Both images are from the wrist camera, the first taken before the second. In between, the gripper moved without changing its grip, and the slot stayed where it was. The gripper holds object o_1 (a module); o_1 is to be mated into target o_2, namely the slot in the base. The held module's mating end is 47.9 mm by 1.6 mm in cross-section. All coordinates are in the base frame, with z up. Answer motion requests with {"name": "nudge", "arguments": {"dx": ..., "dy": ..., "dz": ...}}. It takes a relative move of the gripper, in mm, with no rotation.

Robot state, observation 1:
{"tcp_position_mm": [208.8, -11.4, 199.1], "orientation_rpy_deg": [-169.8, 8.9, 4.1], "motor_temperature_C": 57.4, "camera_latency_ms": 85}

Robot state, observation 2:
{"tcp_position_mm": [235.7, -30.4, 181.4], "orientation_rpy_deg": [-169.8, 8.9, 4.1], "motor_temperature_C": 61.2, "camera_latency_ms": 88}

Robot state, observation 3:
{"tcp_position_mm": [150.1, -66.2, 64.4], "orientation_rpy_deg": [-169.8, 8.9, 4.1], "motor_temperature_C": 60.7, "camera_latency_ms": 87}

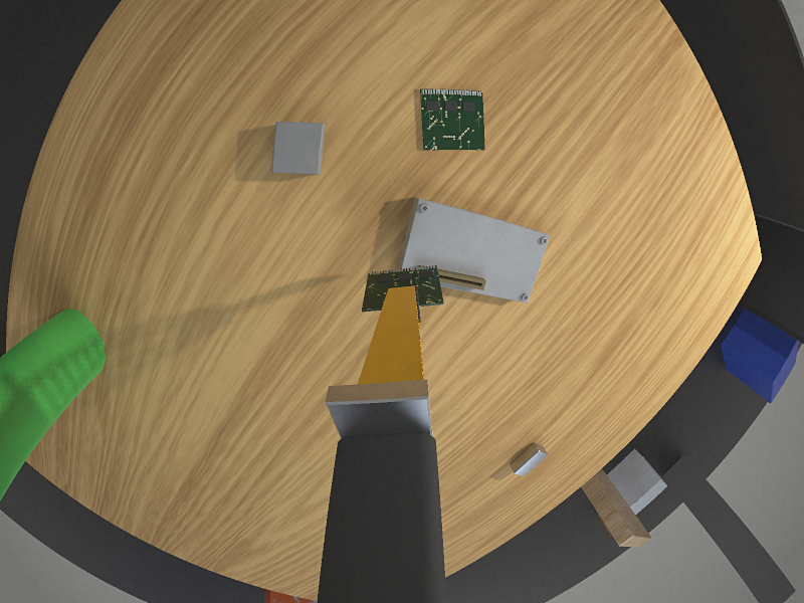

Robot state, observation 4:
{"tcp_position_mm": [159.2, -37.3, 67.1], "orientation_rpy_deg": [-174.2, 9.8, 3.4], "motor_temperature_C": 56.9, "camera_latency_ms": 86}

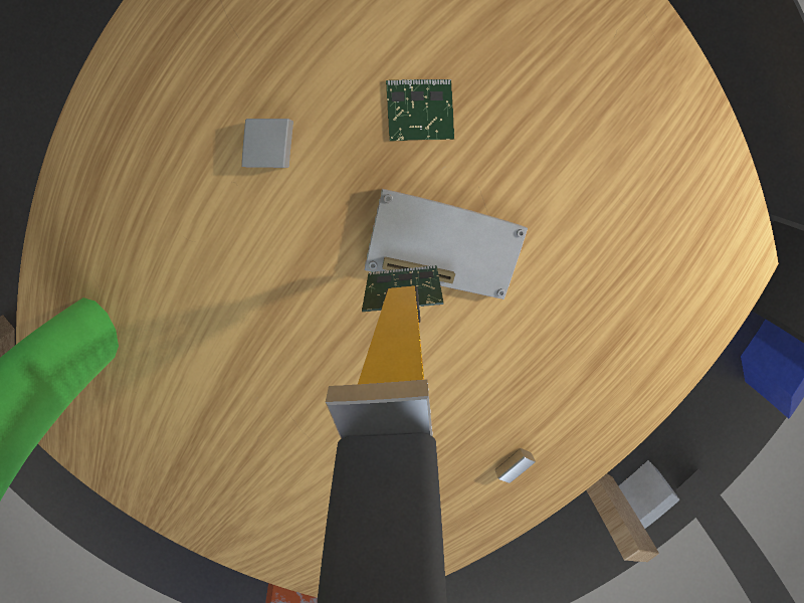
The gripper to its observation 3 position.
{"name": "nudge", "arguments": {"dx": -9.1, "dy": -28.9, "dz": -2.7}}

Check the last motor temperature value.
56.9 C
